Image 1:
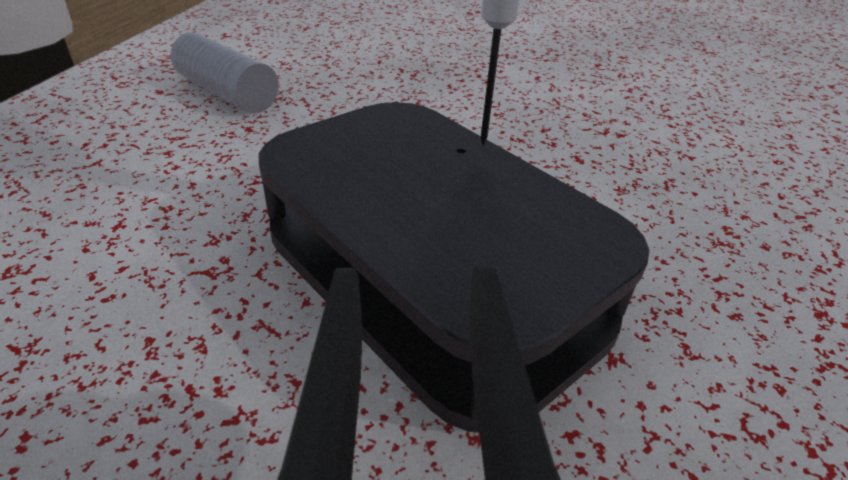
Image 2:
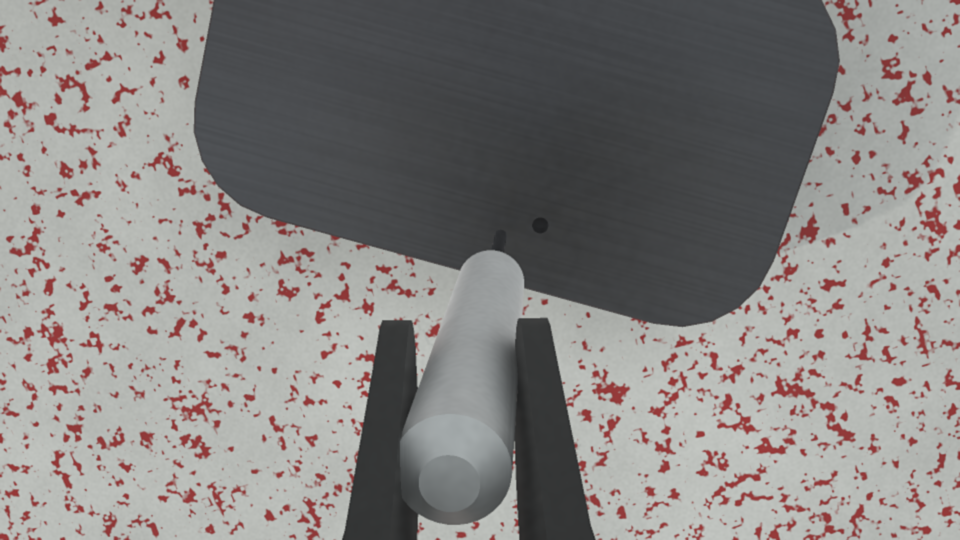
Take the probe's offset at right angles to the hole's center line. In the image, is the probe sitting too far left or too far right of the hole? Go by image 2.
Left
